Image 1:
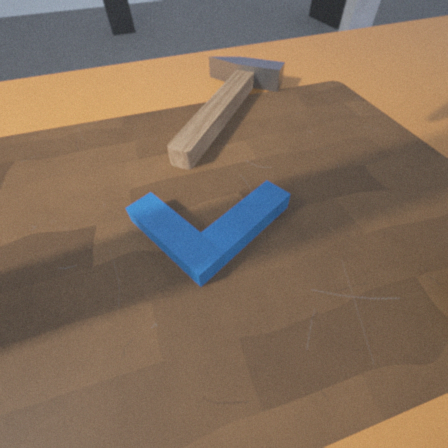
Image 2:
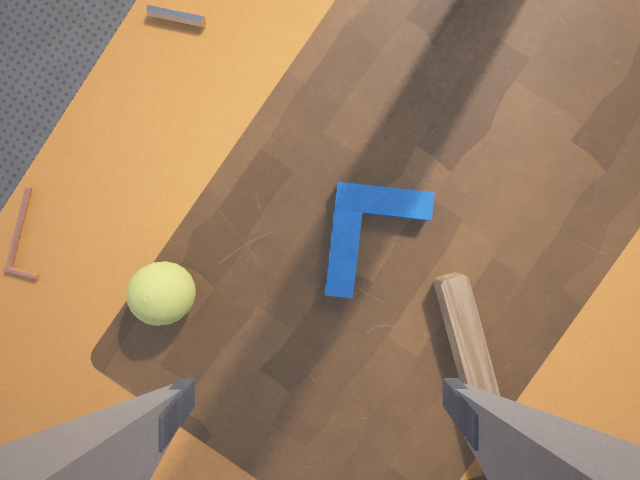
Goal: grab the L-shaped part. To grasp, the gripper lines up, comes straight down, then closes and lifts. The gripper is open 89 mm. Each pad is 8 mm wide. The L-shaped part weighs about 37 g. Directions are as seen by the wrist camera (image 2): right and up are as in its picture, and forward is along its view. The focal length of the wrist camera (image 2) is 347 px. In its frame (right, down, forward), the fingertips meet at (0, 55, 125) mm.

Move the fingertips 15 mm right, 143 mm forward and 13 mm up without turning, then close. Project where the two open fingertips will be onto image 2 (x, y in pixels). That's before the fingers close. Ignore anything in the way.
(281, 294) and (396, 294)

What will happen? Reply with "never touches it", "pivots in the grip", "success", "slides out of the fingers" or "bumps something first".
success

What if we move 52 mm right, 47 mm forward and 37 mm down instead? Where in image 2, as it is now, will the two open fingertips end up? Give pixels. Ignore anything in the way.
(334, 426) and (512, 425)

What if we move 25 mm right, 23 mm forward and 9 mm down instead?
(273, 390) and (481, 389)

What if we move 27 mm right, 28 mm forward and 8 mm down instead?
(278, 382) and (479, 382)
